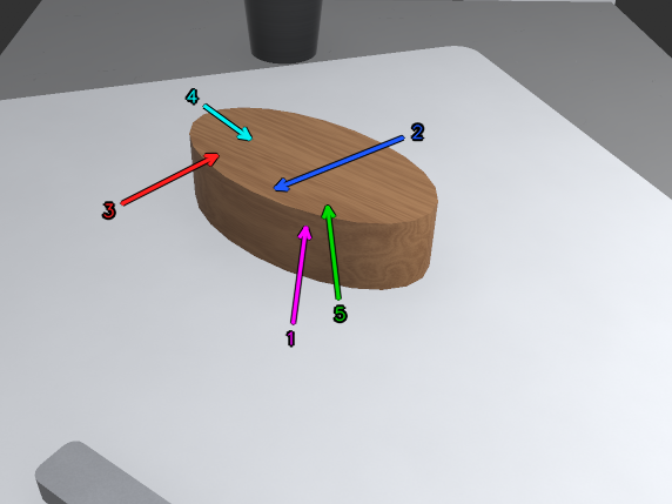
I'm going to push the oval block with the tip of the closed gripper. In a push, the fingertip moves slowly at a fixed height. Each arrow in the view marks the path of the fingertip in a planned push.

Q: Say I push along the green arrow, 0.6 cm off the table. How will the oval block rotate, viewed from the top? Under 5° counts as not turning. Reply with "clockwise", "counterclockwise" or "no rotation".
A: counterclockwise
